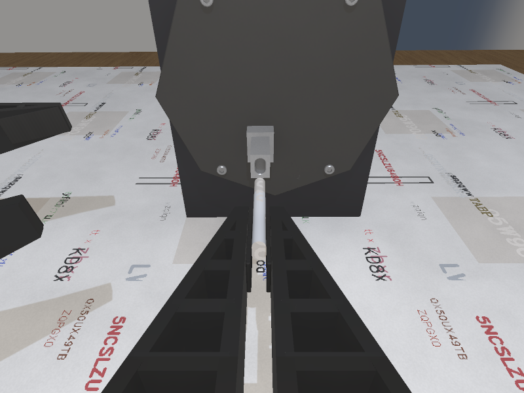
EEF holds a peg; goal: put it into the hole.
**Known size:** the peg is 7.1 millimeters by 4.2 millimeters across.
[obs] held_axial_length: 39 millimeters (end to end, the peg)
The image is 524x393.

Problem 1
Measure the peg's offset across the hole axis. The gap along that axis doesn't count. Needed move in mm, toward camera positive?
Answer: 3 mm

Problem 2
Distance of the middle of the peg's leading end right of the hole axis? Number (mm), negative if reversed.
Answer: 0

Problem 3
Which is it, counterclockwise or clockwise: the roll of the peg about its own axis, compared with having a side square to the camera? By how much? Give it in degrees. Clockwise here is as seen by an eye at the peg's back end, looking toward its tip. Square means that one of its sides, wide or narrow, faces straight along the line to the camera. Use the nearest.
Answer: 1° counterclockwise

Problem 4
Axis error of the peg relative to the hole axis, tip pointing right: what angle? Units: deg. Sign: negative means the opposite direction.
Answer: 0

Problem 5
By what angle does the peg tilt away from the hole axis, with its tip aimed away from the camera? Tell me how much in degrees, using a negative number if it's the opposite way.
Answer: 5

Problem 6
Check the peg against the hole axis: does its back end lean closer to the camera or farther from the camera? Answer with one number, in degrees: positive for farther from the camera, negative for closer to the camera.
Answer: -5

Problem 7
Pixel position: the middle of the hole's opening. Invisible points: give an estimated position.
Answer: x=260, y=166

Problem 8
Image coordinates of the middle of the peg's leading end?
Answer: x=259, y=185

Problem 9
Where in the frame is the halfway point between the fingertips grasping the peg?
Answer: x=259, y=220

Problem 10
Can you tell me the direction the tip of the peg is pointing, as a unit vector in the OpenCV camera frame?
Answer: [0.00, -0.51, 0.86]

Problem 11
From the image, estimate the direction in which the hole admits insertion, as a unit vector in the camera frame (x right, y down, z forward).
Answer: [0.00, -0.58, 0.82]

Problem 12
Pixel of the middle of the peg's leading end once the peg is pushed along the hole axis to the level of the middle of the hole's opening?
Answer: x=259, y=172

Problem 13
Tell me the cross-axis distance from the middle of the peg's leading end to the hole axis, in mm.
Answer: 3
